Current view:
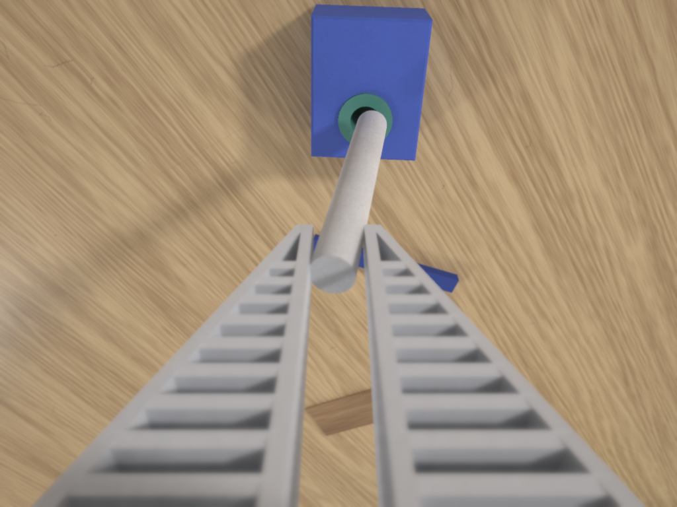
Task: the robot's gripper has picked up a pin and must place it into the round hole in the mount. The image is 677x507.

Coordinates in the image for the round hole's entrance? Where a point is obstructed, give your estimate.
[365, 121]

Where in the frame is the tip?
[371, 124]

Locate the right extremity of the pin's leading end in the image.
[386, 124]

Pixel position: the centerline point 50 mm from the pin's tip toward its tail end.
[350, 204]

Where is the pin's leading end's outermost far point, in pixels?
[372, 138]

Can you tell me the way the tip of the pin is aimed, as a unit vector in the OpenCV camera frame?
[0.16, -0.59, 0.79]

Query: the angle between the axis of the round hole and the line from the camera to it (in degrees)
19.4 deg

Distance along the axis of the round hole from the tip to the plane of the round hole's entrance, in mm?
7.5 mm

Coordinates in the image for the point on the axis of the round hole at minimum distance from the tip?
[365, 129]

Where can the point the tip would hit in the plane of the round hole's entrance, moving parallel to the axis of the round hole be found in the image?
[371, 117]

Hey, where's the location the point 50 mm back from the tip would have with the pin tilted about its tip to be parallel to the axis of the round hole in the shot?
[376, 198]

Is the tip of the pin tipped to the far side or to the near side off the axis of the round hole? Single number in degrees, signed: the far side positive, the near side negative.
-1.8

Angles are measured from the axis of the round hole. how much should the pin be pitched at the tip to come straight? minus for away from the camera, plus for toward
-1.8°

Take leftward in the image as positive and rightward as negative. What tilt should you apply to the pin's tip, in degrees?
7.3°

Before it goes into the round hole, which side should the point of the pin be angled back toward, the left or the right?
It should be angled back toward the left.

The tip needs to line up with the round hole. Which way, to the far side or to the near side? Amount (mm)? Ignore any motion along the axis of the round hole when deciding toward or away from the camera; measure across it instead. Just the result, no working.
Far side, 1.3 mm

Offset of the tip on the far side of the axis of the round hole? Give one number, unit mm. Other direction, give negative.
-1.3

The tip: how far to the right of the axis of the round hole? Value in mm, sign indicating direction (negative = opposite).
2.1

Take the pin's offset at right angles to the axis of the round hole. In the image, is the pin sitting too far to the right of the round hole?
Yes
